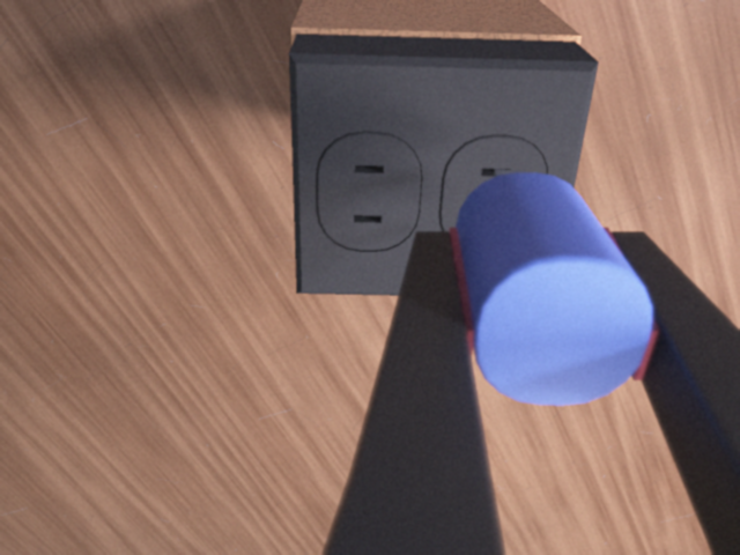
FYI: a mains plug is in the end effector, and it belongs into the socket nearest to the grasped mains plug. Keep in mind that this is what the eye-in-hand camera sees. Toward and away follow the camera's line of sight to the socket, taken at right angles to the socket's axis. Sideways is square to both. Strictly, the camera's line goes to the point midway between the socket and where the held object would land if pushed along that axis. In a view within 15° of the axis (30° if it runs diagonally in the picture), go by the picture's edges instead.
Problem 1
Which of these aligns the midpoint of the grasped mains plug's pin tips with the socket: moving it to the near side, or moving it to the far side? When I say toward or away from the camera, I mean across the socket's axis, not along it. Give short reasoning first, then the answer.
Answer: Tip at (506, 201), socket at (492, 197)
Gap along the axis ≈ 14.7 mm
Pushed straight in, it lands at (495, 174)
Its miss has a component of 20.5 px to the near side
Scale that way ≈ 3.88 px/mm
Offset = 20.5 / 3.88 = 5.3 mm
So: far side
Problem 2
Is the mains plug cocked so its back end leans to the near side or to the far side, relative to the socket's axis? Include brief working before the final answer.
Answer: If it were straight, the mains plug would be seen about 27° from end-on
It's seen about 22° from end-on
Its back end leans 27 - 22 = 5° to the near side, so its tip points to the far side
So: near side
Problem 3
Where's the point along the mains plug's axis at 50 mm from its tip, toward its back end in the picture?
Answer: (554, 316)
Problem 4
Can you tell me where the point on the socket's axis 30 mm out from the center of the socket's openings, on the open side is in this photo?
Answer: (516, 261)
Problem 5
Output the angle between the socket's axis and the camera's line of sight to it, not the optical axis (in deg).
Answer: 27°
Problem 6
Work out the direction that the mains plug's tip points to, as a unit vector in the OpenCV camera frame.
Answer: [0.04, -0.44, 0.90]
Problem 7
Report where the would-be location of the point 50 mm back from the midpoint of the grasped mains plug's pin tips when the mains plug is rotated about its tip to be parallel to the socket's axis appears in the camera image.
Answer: (563, 341)
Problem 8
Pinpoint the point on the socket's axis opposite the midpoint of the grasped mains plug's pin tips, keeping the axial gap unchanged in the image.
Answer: (503, 226)
